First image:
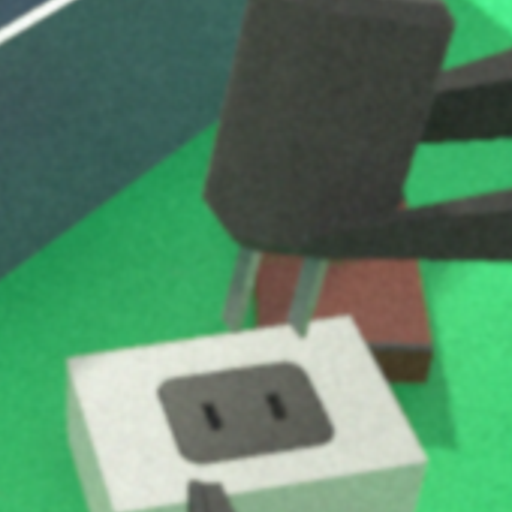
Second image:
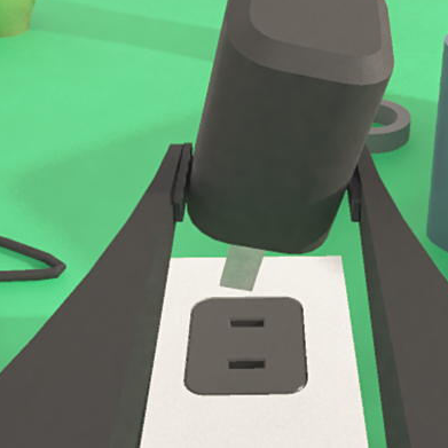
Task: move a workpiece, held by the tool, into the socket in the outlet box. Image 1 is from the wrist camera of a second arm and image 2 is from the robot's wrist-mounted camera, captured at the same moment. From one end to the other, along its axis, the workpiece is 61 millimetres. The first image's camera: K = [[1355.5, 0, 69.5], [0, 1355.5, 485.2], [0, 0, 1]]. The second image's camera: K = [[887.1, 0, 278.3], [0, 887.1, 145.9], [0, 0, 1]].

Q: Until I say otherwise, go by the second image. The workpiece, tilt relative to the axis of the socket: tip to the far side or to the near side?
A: far side
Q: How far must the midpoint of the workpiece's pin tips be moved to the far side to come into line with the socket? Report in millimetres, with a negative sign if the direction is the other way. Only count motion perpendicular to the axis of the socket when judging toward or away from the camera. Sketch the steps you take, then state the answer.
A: The second image: tip at (237, 261), socket at (246, 342)
The first image: tip at (263, 329), socket at (244, 411)
Let g be the gap along the axis, d the offset away from the second image's camera, and s the offset to the right in the second image
s ≈ -1.4 mm
In the second image it looks 15.3 mm out along the axis: 0.76 g + 0.65 d = 15.3
In the first image it looks 1.7 mm across the axis (right is positive): -0.92 d - 0.39 s = 1.7
Solving: g = 21.2 mm, d = -1.3 mm
Answer: +1.3
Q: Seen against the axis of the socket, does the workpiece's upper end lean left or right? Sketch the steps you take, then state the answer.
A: Tip at (237, 261)
50 mm back along its center line: (299, 58)
If it were straight, that would be at (231, 17)
The difference has a component of 65.0 px right
At about 6.15 px/mm, that's 65.0 / 6.15 = 10.6 mm
Its upper end leans asin(10.6 / 50) = 12° that way, so its tip points left
Answer: right
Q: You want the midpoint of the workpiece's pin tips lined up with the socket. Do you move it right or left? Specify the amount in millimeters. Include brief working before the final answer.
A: Tip at (237, 261), socket at (246, 342)
Gap along the axis ≈ 21.3 mm
Pushed straight in, it lands at (239, 346)
Its miss has a component of 6.7 px left
Scale that way ≈ 4.86 px/mm
Offset = 6.7 / 4.86 = 1.4 mm
Answer: right, 1.4 mm
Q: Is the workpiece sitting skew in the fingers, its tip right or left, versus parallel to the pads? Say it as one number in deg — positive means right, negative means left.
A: -13
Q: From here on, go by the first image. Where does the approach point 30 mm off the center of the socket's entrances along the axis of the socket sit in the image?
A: (258, 287)
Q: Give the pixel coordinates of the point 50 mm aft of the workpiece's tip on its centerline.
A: (340, 49)
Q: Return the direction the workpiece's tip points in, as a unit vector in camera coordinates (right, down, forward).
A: [-0.17, 0.84, 0.52]
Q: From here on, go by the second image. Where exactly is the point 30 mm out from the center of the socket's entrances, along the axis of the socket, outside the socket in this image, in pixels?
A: (243, 220)
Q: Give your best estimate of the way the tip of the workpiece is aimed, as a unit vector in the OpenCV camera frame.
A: [-0.22, 0.73, 0.65]
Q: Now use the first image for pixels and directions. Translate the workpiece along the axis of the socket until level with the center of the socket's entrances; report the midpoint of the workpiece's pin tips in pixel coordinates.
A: (253, 414)
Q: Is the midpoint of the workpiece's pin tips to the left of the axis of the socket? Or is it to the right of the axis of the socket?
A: right
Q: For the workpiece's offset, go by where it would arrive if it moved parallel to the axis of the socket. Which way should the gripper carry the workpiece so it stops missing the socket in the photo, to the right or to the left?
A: It should carry it to the left.
